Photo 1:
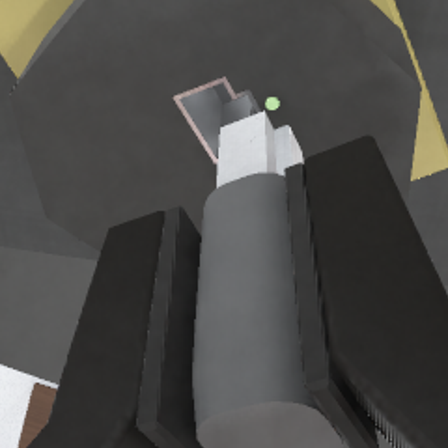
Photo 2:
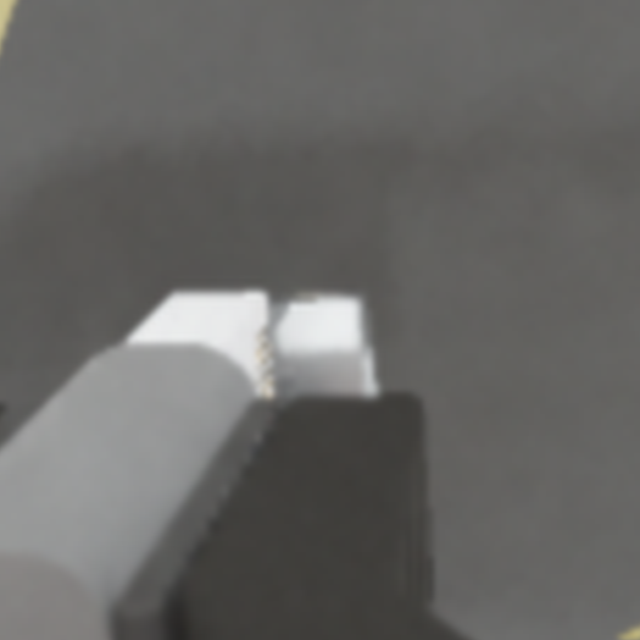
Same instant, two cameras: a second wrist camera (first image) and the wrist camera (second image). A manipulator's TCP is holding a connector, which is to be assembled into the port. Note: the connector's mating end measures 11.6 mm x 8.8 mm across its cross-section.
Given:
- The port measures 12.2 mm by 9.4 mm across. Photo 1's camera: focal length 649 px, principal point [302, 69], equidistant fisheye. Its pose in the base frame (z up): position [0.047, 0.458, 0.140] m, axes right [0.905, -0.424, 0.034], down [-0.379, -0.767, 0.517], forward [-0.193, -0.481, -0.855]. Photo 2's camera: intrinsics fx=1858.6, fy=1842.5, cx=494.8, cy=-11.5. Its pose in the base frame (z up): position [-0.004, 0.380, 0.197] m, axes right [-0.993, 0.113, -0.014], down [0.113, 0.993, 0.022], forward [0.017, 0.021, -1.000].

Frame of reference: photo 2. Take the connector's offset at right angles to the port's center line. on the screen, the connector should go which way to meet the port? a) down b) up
a
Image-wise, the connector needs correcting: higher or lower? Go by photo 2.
Lower
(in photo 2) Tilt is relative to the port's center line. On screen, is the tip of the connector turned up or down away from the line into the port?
up
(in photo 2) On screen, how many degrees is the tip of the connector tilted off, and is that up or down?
4°, up
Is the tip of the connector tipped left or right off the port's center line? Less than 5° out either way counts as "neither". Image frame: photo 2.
neither
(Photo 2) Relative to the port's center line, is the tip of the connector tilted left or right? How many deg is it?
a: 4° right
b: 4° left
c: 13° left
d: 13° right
a
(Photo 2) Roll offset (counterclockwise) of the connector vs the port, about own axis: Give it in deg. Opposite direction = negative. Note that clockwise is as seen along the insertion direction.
-1
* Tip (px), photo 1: [259, 151]
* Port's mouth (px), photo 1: [219, 122]
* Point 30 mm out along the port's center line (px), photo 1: [202, 276]
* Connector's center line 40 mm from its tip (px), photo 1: [268, 385]
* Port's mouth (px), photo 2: [315, 384]
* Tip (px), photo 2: [224, 374]
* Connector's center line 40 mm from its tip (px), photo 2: [38, 622]
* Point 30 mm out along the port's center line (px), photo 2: [256, 508]
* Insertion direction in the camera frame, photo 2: [0.01, -0.02, 1.00]
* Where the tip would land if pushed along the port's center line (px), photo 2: [239, 353]
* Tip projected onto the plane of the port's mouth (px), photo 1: [260, 123]
